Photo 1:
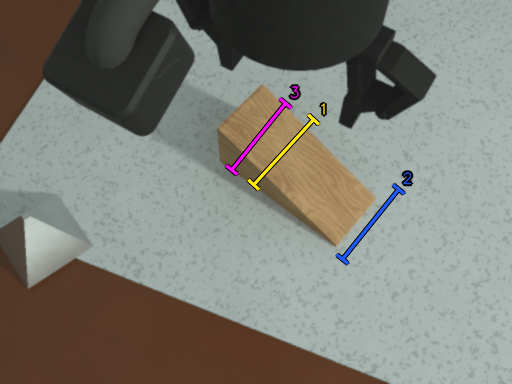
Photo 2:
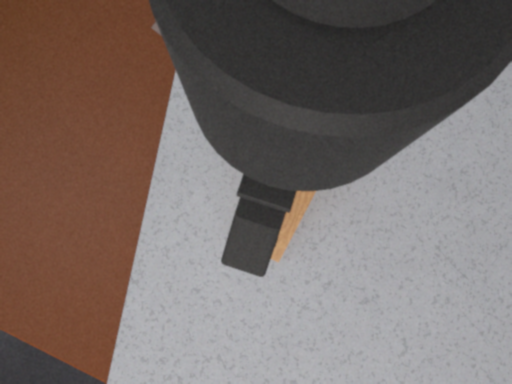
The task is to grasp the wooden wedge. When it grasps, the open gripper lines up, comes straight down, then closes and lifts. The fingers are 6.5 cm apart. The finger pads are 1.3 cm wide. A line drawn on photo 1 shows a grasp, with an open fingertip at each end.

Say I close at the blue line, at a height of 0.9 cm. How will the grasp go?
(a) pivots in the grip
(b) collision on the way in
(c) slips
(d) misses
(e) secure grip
d

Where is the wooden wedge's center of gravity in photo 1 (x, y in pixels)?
[280, 157]
